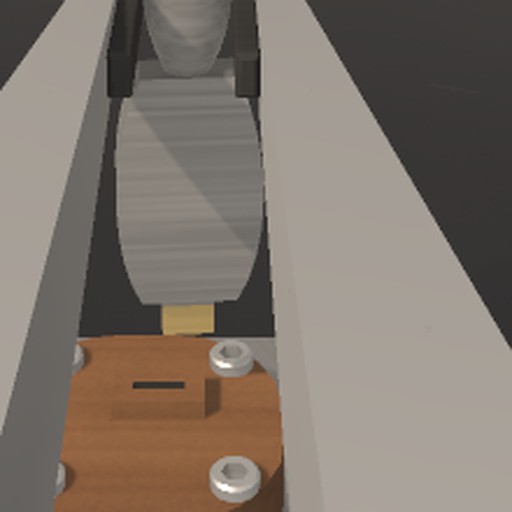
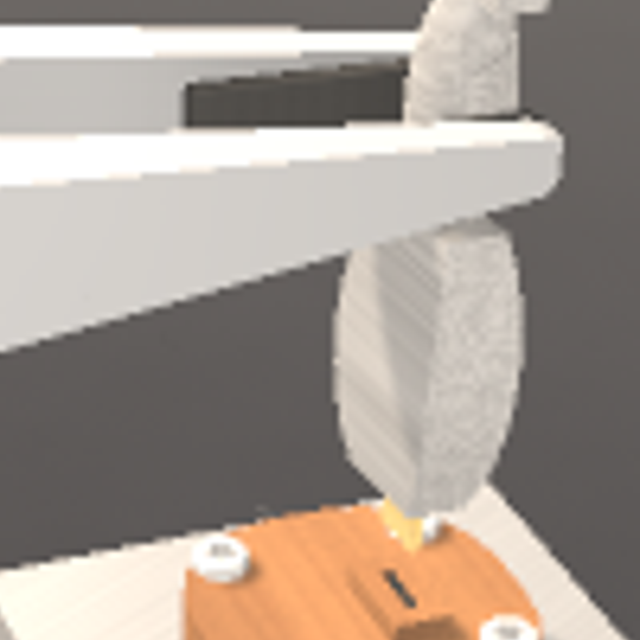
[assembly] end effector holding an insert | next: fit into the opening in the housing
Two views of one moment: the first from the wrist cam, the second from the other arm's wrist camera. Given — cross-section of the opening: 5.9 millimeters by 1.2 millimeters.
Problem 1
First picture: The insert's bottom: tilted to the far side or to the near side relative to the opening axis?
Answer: near side

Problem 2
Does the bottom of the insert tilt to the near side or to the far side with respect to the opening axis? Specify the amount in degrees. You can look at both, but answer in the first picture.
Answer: 2.6 degrees to the near side

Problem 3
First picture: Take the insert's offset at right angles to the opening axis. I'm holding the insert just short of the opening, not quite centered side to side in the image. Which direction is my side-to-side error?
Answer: Rightward.

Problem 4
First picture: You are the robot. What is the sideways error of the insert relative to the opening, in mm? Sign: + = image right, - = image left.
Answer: +3 mm

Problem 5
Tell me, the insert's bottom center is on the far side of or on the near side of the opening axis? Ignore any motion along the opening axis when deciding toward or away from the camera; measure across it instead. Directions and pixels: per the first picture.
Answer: near side

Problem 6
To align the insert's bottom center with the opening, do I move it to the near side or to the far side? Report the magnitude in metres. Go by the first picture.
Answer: 0.002 m to the far side
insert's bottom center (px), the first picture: (188,331)
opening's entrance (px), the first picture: (158,385)
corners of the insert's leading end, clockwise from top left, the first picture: (162,330), (213,328), (214,332), (162,335)
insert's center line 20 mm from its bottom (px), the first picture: (187,159)
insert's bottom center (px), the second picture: (400,535)
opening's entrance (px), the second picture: (399,588)
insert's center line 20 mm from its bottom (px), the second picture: (429,326)
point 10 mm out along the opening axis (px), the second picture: (408,494)
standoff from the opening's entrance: 0.008 m
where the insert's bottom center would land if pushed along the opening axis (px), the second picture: (392,614)
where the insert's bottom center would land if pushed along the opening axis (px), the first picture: (188,398)
